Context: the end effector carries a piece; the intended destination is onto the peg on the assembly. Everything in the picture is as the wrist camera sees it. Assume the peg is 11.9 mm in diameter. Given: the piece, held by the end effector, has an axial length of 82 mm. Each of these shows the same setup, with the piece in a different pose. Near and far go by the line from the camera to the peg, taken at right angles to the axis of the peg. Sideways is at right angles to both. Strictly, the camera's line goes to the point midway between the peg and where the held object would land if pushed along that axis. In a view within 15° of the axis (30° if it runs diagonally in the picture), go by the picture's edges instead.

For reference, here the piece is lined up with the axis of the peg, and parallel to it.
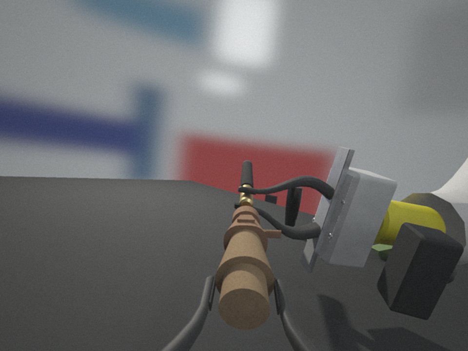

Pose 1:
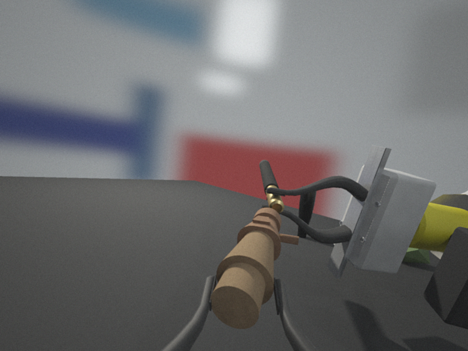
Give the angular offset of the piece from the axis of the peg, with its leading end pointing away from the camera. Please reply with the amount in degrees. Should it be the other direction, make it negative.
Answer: 4

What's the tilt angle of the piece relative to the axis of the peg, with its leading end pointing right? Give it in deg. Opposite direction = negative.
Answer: 14

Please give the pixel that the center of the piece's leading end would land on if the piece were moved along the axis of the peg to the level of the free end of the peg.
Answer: (266, 211)

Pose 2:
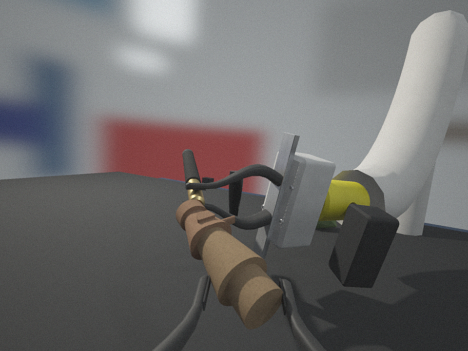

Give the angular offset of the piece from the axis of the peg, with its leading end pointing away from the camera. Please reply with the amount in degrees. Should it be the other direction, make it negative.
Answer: -7

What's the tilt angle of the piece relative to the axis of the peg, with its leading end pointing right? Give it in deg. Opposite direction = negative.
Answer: -18

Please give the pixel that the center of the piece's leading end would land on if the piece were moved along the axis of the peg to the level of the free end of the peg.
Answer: (188, 203)

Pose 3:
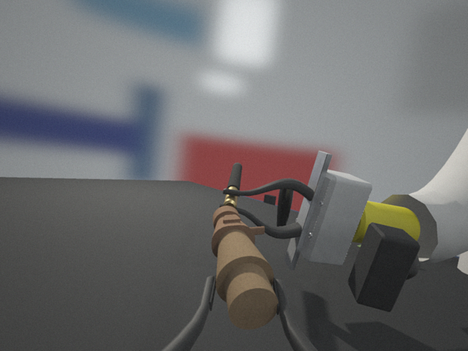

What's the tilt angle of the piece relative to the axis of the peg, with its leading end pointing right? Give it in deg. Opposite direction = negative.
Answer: -13

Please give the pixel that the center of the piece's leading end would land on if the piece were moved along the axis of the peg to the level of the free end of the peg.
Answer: (229, 200)

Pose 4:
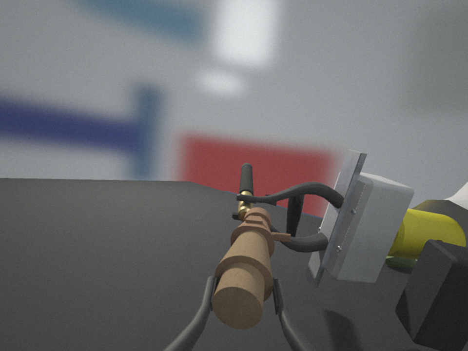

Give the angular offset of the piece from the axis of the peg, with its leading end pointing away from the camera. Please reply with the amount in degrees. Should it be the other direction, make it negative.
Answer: 1

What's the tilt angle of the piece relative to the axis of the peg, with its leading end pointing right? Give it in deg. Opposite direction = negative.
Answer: 8

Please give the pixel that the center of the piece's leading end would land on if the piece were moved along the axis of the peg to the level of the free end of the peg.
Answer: (257, 218)

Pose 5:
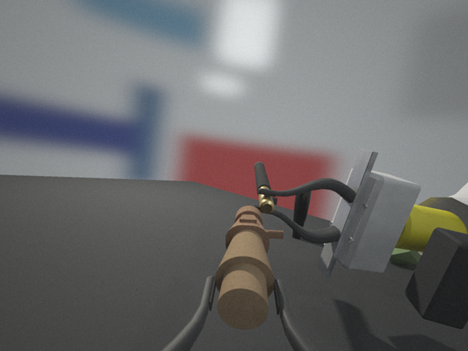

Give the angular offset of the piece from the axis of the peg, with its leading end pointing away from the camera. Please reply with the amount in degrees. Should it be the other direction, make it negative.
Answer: 0

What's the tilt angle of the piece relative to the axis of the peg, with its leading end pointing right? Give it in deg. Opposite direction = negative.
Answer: 2

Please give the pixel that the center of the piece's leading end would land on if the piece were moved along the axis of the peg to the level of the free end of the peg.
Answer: (248, 207)

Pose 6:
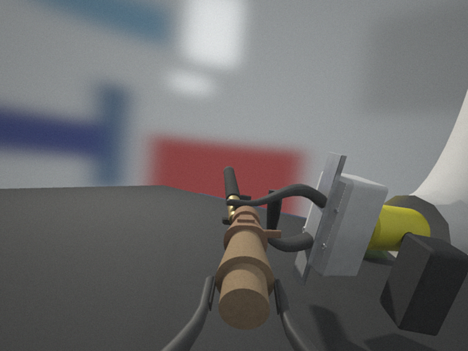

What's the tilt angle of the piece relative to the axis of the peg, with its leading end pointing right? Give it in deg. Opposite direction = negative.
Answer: 7

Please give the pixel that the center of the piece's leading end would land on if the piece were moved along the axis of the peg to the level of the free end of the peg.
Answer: (245, 217)

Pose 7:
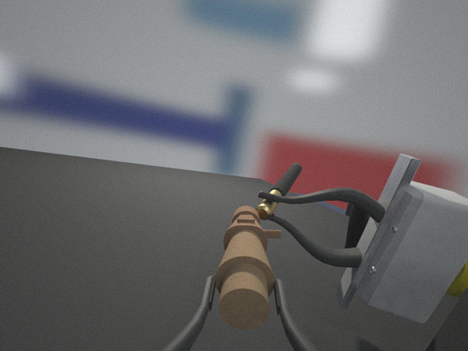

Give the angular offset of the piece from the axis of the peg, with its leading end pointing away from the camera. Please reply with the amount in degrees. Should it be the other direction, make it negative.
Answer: 12

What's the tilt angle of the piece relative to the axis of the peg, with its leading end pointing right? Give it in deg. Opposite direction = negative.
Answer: -17

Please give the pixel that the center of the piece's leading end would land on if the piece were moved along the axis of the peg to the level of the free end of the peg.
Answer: (248, 215)
